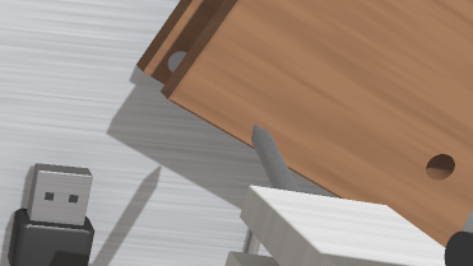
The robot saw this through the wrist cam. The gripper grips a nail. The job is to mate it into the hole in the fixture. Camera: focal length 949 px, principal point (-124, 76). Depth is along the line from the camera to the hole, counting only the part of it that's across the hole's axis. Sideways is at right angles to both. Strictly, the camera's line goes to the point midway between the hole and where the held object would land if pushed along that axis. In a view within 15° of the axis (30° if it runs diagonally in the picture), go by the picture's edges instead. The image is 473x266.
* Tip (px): (255, 125)
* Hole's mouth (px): (440, 167)
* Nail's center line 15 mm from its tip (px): (273, 164)
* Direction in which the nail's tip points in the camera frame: [0.15, -0.39, 0.91]
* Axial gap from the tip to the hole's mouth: 7.0 mm
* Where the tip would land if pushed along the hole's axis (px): (241, 112)
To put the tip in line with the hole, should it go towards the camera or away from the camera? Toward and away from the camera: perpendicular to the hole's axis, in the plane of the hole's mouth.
Away
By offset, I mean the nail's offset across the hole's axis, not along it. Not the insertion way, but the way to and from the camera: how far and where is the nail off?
38.9 mm too close to the camera
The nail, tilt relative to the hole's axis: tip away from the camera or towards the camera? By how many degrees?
4° away
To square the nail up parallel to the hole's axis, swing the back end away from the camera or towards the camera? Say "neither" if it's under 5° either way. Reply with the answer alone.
neither
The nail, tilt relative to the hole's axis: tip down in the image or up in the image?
Up
